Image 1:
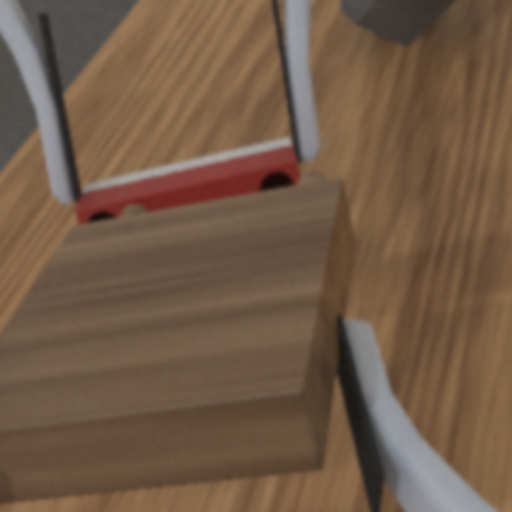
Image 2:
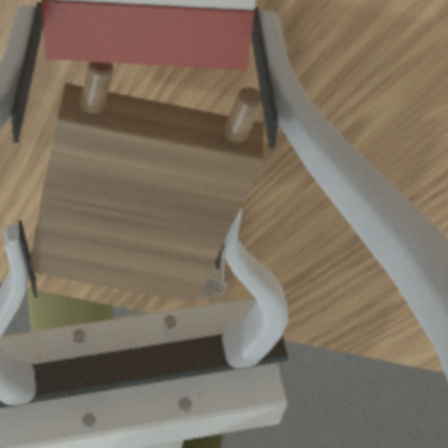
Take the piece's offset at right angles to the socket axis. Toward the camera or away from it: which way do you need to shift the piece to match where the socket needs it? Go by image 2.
Away
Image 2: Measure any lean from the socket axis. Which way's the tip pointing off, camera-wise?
Toward the camera.
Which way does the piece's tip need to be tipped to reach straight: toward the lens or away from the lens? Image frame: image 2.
Away from the lens, by 7°.
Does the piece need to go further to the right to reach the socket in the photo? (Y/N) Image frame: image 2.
N
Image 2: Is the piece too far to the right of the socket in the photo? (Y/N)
Y
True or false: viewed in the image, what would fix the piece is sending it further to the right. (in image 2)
False
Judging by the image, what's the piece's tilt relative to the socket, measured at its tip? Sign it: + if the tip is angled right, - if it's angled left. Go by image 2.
11°
